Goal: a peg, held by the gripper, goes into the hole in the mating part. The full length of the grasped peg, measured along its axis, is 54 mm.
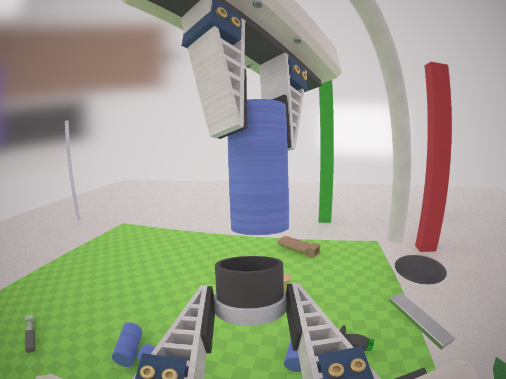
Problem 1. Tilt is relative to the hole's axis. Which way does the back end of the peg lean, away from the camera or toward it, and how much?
Toward the camera, 8 degrees.

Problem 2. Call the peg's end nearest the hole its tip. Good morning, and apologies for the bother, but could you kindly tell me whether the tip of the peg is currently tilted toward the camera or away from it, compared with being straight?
Away

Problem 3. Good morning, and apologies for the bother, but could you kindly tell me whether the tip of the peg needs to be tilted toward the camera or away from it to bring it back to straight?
Toward

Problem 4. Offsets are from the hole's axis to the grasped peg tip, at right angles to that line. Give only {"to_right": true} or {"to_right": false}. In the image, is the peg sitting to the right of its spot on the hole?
{"to_right": true}
